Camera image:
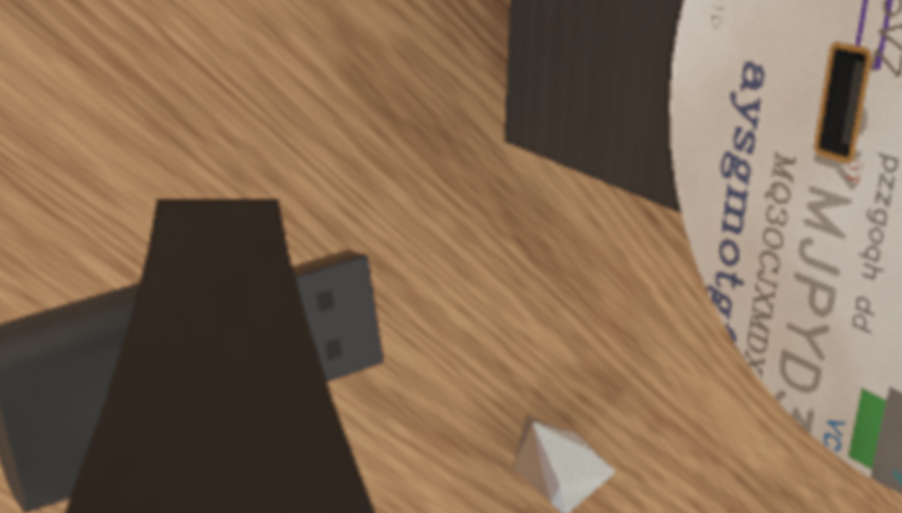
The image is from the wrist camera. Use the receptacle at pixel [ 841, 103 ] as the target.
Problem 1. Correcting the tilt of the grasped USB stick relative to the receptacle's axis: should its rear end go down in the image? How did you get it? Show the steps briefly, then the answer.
Tip at (367, 305)
30 mm back along its center line: (100, 391)
If it were straight, that would be at (94, 368)
The difference has a component of 22.9 px down in the image
At about 10.23 px/mm, that's 22.9 / 10.23 = 2.2 mm
Its rear end leans asin(2.2 / 30) = 4° that way, so its tip points up in the image
=> No
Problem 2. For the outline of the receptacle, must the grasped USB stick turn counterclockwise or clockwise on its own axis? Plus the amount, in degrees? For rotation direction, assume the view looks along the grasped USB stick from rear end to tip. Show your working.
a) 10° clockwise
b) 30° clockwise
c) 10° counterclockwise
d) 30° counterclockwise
Across its tip, its midline runs from (358, 251) to (375, 358)
Matched to the receptacle, that would run from (363, 253) to (370, 356)
So it's rolled about 10° counterclockwise
=> a
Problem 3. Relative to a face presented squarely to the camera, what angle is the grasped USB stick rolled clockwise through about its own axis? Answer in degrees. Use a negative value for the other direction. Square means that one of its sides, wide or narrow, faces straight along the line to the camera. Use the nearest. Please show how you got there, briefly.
Across its tip, its midline runs from (358, 251) to (375, 358)
Square to the camera, that would run from (349, 251) to (384, 360)
So it's rolled about 19° clockwise
=> 19
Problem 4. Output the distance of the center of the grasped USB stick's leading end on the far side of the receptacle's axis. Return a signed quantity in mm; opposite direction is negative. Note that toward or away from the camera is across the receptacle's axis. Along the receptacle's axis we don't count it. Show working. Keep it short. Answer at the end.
Tip at (367, 305), receptacle at (841, 103)
Gap along the axis ≈ 63.0 mm
Pushed straight in, it lands at (828, 199)
Its miss has a component of 29.7 px away from the camera
Scale that way ≈ 6.9 px/mm
Offset = 29.7 / 6.9 = 4.3 mm
=> 4.3
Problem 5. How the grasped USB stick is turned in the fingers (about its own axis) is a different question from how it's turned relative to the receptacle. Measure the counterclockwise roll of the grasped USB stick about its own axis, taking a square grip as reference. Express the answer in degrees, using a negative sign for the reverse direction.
23
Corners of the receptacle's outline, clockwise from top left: (834, 46), (868, 53), (849, 158), (817, 149)
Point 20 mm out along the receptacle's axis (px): (705, 130)
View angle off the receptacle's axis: 43°
